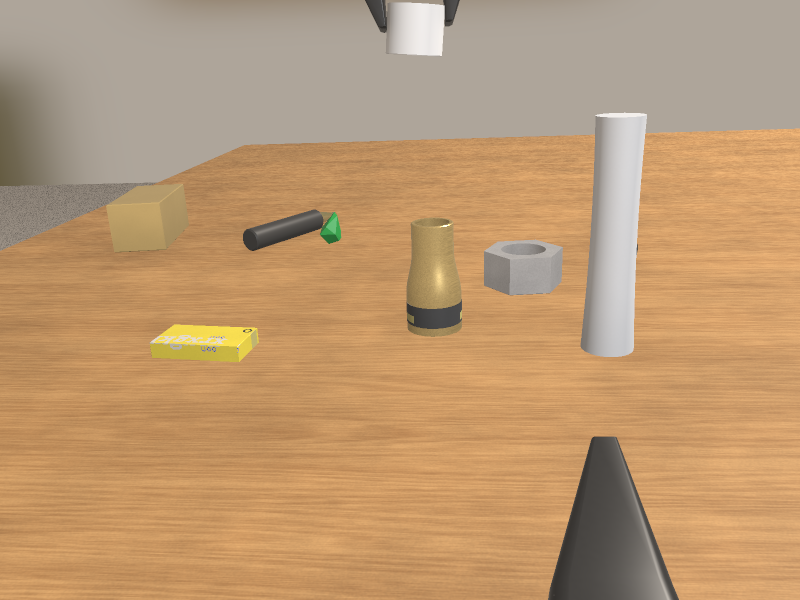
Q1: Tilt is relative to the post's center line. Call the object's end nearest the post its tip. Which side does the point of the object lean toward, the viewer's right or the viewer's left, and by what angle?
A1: The viewer's left, 5°
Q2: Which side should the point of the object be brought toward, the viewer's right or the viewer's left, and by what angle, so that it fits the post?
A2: The viewer's right, 5°
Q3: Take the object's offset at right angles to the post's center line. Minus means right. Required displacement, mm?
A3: -6 mm
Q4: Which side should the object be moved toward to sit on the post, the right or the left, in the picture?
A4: right
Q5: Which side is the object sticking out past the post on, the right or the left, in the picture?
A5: left
